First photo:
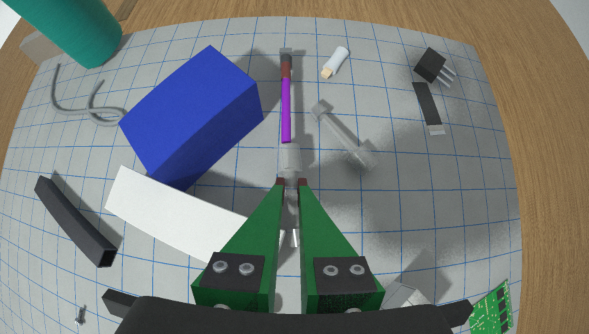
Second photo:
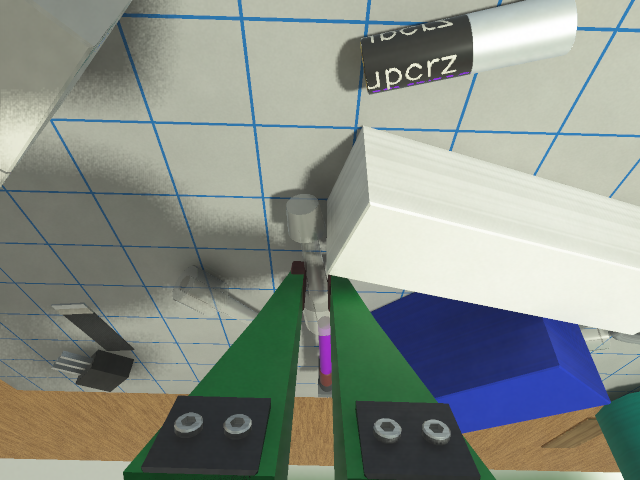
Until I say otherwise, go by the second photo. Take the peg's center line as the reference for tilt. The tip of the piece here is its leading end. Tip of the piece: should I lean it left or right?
Left.

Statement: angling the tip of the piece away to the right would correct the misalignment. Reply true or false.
false

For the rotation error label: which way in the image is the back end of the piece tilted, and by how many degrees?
Left, 6°

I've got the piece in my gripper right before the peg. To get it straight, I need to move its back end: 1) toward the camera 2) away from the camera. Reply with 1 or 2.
1
